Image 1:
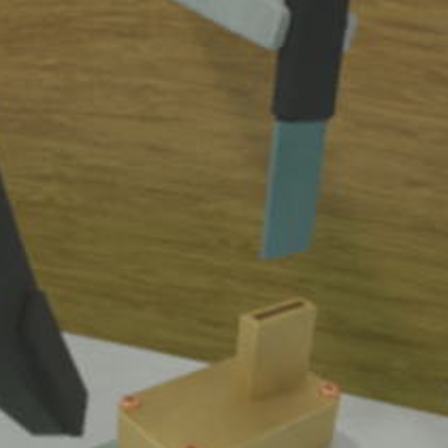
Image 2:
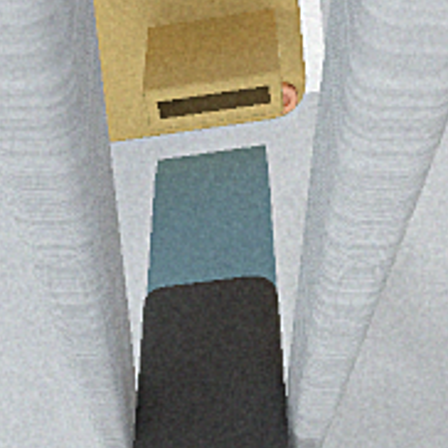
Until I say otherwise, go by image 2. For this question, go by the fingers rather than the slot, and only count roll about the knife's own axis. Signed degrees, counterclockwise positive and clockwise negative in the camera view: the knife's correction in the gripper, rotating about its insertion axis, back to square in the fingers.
-9°
